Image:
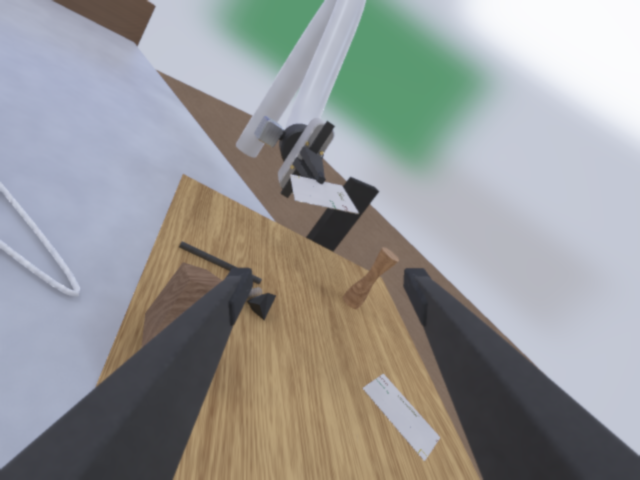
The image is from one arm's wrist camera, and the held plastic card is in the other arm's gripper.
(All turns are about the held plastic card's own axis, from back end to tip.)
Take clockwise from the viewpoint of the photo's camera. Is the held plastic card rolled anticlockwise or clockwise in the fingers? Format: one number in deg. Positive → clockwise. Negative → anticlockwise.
-20

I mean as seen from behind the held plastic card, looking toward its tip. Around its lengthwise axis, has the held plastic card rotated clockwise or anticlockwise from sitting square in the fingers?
clockwise

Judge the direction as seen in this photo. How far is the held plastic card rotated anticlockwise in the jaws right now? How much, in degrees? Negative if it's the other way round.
+20

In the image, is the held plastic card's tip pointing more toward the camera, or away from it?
toward

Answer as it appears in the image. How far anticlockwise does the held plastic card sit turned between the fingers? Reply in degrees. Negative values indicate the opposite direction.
+20
